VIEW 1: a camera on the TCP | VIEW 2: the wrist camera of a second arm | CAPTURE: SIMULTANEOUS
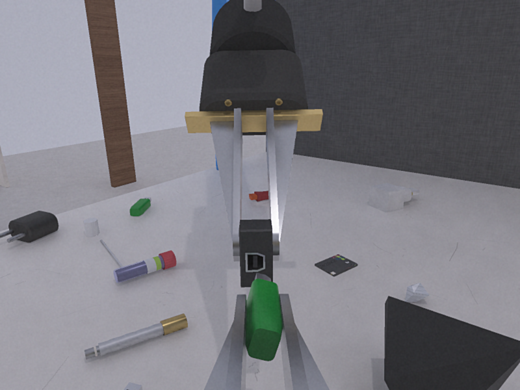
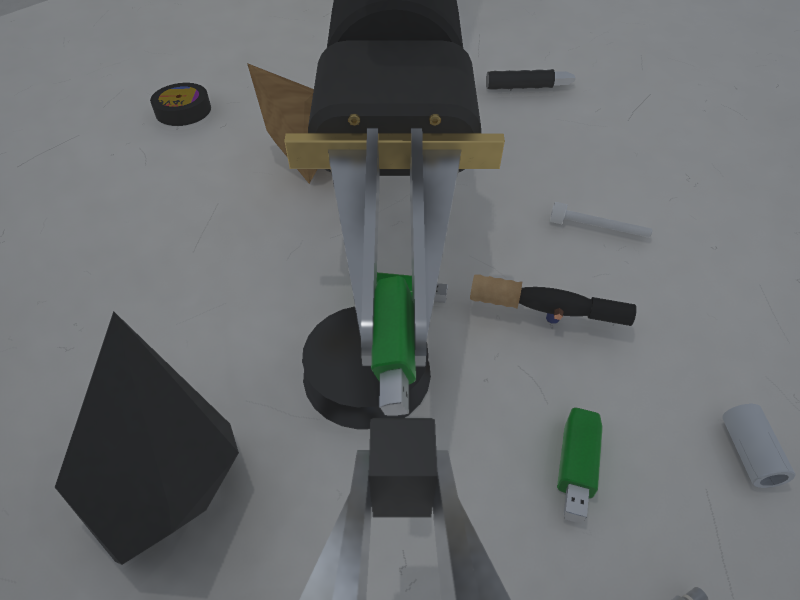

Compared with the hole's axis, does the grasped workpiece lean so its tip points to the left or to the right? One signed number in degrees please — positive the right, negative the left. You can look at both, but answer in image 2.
0

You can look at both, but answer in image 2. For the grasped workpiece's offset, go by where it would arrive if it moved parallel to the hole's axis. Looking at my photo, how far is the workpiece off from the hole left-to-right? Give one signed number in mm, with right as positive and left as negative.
-3.0 mm

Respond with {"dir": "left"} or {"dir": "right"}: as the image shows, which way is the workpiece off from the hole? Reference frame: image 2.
{"dir": "left"}

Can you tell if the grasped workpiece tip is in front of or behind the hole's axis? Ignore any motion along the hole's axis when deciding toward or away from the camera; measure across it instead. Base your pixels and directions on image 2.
Behind

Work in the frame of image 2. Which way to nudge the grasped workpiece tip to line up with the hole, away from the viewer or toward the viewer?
Toward

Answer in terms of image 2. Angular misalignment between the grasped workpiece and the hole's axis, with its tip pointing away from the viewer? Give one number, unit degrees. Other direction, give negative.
1

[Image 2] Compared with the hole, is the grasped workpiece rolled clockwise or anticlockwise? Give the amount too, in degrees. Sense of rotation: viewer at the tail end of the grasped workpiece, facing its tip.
Clockwise, 17°
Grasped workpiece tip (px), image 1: (261, 281)
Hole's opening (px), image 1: (255, 262)
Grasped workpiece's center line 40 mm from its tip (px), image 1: (263, 332)
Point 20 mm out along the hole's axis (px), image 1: (255, 281)
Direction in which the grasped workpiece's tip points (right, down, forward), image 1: [-0.01, -0.25, 0.97]
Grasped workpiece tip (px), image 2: (393, 410)
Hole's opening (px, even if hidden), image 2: (404, 444)
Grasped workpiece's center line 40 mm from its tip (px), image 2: (394, 304)
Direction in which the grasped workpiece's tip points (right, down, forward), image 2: [0.00, 0.80, -0.60]
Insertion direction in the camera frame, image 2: [0.00, 0.79, -0.61]
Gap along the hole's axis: 12.8 mm
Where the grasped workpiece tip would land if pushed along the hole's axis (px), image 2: (393, 450)
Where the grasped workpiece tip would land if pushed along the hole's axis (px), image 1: (261, 269)
